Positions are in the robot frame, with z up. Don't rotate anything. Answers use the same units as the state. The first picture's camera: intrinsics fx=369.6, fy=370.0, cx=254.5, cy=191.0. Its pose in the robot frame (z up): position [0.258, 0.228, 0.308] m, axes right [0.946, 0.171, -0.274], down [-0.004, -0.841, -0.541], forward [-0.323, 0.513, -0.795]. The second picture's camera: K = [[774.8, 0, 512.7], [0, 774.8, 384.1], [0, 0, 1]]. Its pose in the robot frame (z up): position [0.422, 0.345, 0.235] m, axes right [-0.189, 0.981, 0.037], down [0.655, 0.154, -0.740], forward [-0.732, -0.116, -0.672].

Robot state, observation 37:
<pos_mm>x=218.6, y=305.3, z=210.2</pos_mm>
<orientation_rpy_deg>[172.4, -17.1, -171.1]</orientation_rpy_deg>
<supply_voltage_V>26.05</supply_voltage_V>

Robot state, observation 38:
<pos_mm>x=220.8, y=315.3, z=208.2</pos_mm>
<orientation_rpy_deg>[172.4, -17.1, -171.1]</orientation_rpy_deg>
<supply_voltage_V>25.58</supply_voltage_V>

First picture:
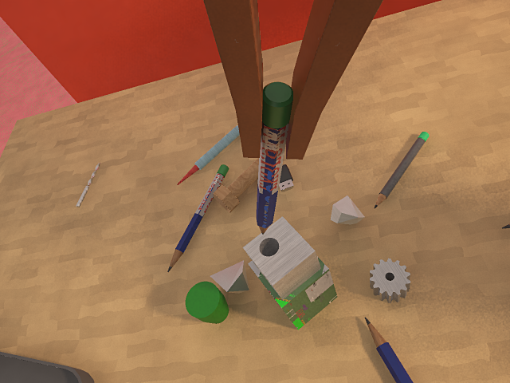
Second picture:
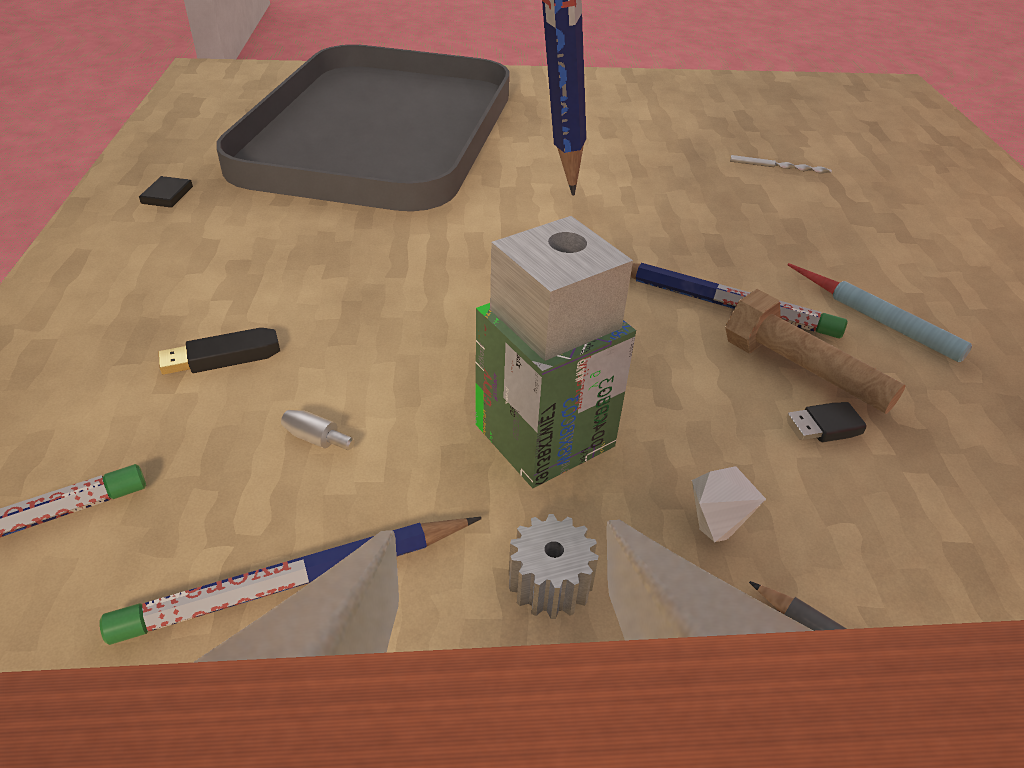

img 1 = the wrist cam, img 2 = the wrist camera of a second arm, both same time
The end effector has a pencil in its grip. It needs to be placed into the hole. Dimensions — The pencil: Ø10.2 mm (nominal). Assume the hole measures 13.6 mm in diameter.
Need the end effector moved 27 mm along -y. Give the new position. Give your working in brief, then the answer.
Now at x=220.8, y=315.3, z=208.2
Move by x=0.0, y=-27.0, z=0.0
x: 220.8 + 0.0 = 220.8
y: 315.3 - 27.0 = 288.3
z: 208.2 + 0.0 = 208.2
So: x=220.8, y=288.3, z=208.2
